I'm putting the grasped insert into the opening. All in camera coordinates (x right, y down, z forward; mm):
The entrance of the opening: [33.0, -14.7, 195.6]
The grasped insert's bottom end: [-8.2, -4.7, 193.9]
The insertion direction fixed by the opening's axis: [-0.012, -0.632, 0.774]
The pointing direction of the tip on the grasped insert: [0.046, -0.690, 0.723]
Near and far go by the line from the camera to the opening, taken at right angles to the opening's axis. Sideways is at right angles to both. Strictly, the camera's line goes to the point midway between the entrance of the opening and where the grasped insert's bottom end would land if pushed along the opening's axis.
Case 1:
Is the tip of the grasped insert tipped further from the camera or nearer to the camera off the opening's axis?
nearer
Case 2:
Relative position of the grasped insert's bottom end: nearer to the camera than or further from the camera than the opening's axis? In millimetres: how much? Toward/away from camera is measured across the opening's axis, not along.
1.5 mm further
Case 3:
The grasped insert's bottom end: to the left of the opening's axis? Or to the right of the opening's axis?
left
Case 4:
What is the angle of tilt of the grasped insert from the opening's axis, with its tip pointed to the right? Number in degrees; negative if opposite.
4
